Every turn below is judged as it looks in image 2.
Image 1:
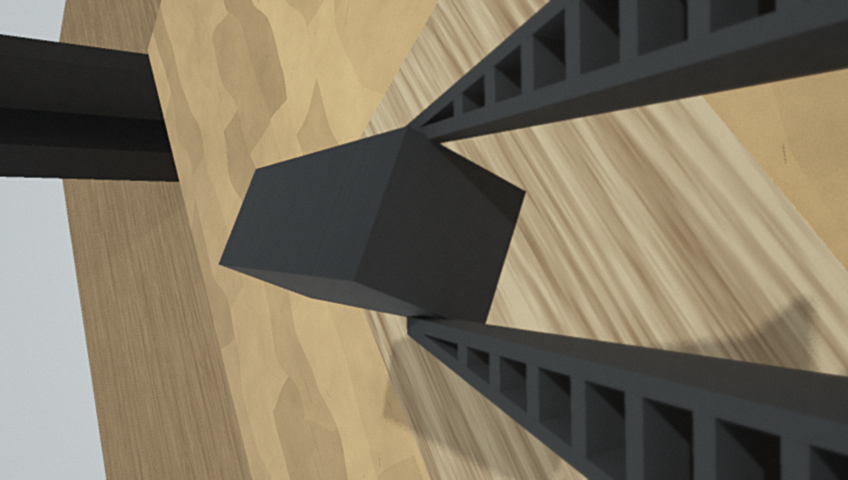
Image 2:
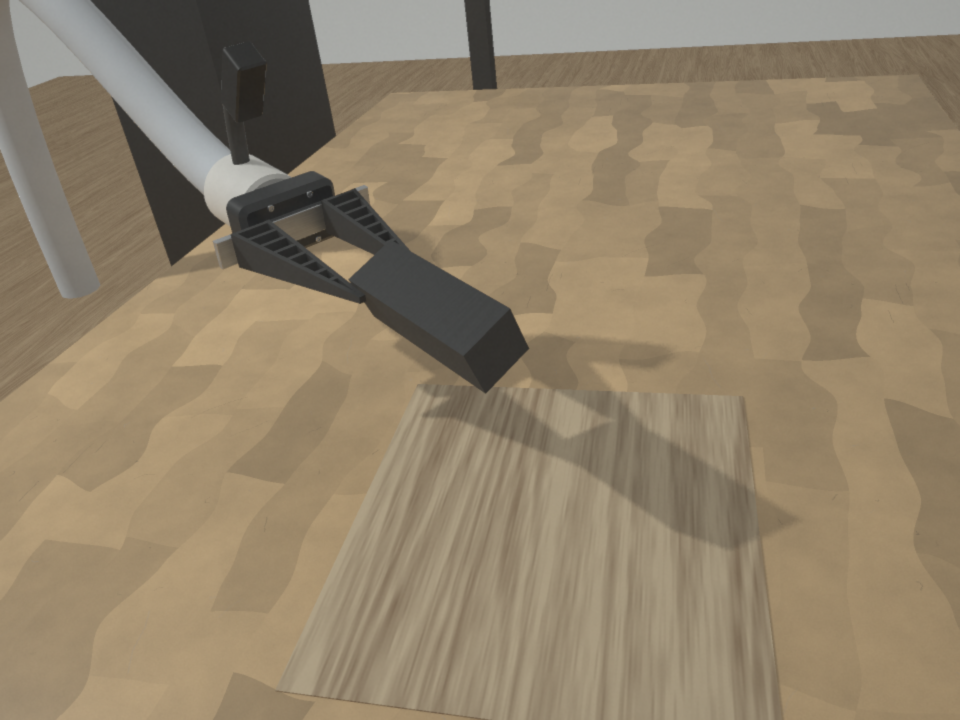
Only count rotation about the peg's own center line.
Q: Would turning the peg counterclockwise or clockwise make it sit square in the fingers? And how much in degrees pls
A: 23° clockwise
